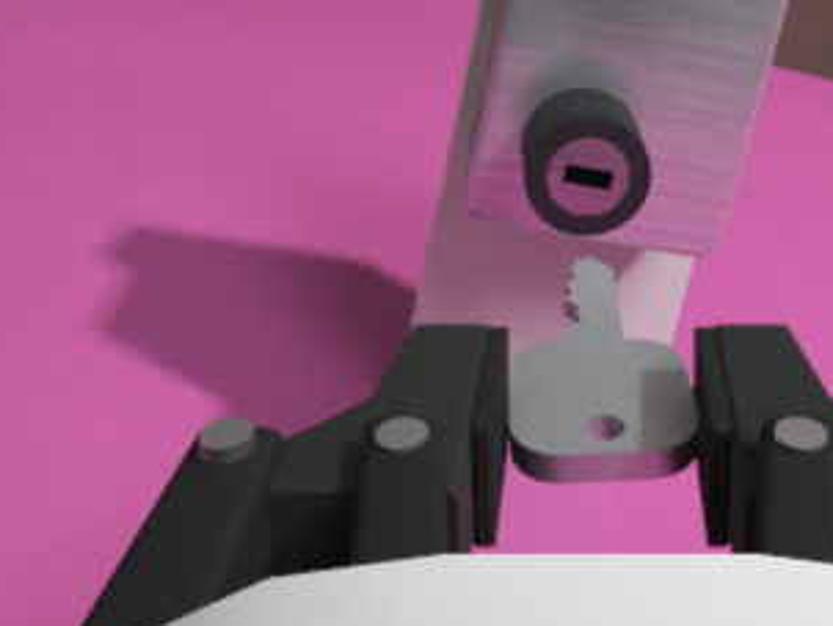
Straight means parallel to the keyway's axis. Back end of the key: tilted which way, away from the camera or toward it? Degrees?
Away from the camera, 2°
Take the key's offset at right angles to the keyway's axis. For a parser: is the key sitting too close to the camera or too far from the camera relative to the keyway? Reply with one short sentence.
It is too far from the camera.
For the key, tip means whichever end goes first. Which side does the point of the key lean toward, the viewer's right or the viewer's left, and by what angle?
The viewer's right, 2°
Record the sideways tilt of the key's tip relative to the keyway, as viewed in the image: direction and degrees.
Right, 2°
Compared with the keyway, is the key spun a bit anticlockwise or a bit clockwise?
anticlockwise
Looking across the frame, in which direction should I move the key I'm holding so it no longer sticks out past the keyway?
To the right.
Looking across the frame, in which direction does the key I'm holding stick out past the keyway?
To the left.
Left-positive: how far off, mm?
3 mm
